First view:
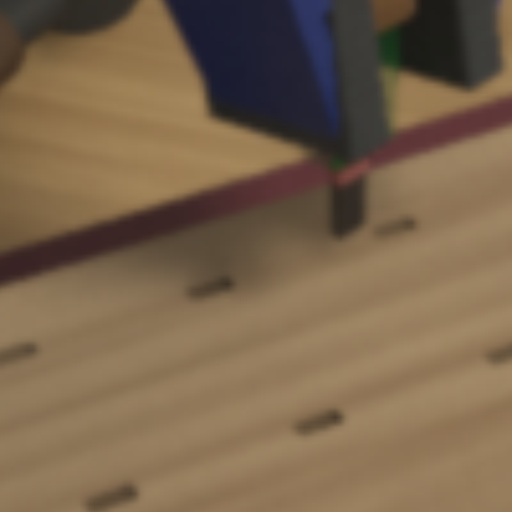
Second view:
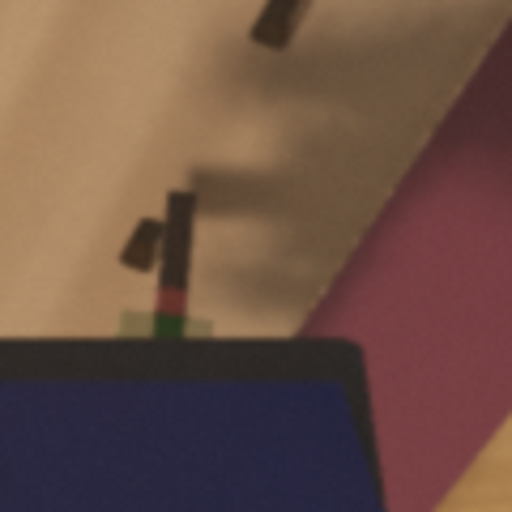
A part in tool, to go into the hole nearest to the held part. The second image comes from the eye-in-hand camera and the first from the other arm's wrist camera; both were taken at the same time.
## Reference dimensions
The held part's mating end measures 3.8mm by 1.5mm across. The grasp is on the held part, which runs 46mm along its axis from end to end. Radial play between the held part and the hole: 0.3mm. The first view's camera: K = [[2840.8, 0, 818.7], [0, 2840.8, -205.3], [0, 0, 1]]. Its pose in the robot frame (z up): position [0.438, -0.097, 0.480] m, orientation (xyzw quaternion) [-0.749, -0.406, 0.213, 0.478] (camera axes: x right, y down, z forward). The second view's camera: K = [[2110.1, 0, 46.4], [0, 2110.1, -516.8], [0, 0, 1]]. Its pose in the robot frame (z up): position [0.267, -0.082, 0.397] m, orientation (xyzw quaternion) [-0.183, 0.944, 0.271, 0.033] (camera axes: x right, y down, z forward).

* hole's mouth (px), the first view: (393, 228)
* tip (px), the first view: (347, 229)
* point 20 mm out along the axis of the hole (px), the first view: (394, 46)
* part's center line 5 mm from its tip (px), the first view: (348, 183)
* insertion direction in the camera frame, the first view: [-0.07, 0.89, 0.45]
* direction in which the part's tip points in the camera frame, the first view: [-0.08, 0.91, 0.40]
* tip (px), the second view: (180, 213)
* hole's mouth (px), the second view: (146, 245)
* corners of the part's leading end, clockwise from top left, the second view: (167, 188), (196, 191), (194, 239), (165, 235)
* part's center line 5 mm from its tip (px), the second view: (172, 297)
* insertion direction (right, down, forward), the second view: [0.16, -0.50, 0.85]
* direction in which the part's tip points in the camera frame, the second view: [0.14, -0.54, 0.83]
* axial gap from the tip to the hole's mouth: 1 mm
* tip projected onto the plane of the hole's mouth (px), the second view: (183, 194)
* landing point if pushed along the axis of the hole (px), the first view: (347, 241)
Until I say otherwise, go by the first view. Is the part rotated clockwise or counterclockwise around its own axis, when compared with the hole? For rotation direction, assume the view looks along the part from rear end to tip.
counterclockwise
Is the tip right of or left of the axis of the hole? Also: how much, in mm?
4 mm left
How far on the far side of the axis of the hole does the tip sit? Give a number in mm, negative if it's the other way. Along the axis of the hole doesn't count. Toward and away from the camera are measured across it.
-2
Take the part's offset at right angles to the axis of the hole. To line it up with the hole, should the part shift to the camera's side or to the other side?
the other side
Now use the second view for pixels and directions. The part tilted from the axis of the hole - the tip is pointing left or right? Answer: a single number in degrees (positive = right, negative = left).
-2
